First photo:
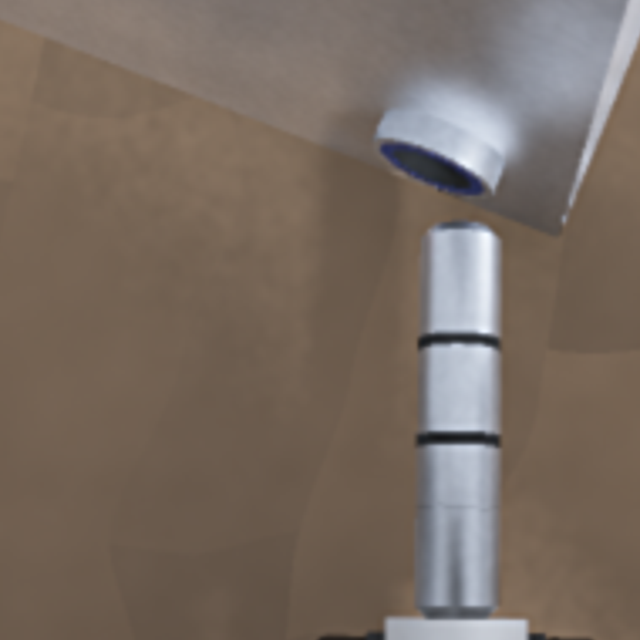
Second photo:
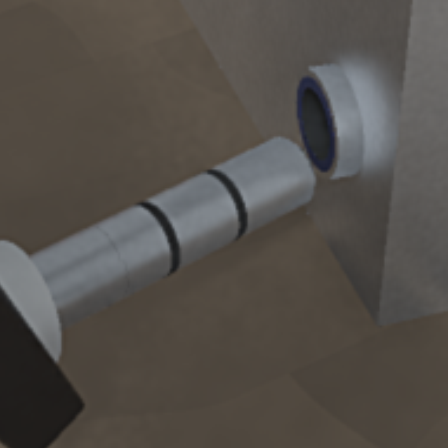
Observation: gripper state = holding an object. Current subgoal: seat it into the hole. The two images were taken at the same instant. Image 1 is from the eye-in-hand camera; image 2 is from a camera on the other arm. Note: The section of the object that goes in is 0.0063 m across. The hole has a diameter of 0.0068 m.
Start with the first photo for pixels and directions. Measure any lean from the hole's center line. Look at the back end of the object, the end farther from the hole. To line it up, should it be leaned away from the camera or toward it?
Away
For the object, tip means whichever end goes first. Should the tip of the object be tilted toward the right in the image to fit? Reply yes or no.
yes
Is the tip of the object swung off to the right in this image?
No.
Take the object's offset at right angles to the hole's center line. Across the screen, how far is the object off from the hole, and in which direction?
4 mm to the right
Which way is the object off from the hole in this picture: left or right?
right
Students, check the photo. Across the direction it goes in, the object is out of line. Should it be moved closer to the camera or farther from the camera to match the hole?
Closer
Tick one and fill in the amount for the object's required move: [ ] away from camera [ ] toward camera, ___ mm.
Toward camera, 1 mm
